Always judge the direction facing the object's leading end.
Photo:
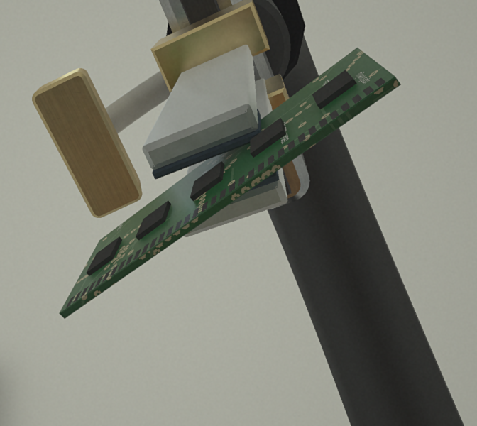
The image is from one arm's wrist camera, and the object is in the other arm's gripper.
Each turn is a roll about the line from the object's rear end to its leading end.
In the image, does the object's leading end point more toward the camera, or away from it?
toward
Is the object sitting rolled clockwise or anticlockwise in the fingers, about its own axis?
anticlockwise
